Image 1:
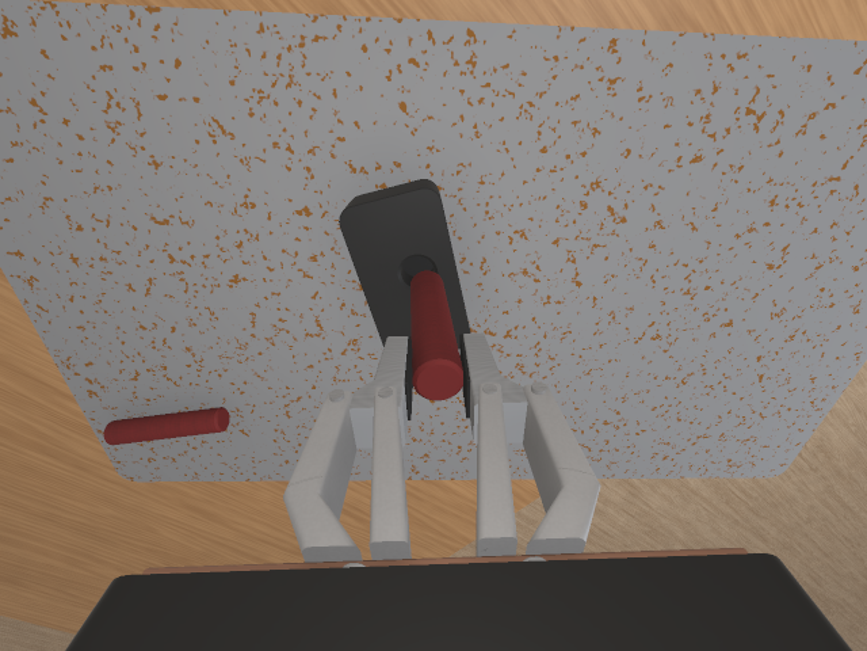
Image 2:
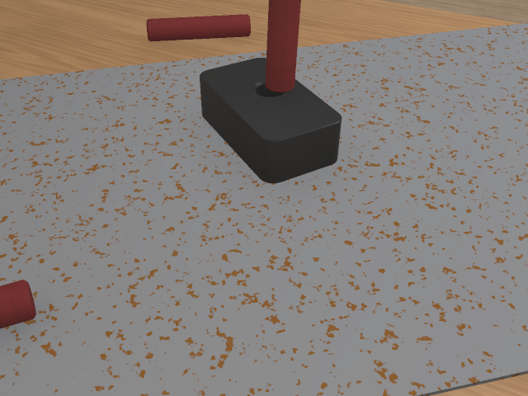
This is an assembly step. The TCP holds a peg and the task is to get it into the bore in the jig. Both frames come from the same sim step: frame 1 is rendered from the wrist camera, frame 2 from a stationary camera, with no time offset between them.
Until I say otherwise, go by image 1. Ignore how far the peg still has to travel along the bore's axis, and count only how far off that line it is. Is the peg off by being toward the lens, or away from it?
Away from the lens, 6.0 mm.
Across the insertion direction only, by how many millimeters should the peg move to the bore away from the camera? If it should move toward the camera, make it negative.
-6.0 mm
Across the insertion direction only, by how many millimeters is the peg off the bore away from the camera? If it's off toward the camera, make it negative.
+6.0 mm
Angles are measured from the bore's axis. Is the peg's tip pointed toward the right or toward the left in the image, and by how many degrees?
Toward the left, 1.8°
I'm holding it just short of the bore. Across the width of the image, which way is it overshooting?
To the right.
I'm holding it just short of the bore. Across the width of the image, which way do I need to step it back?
To the left.
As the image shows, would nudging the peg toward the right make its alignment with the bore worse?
Yes
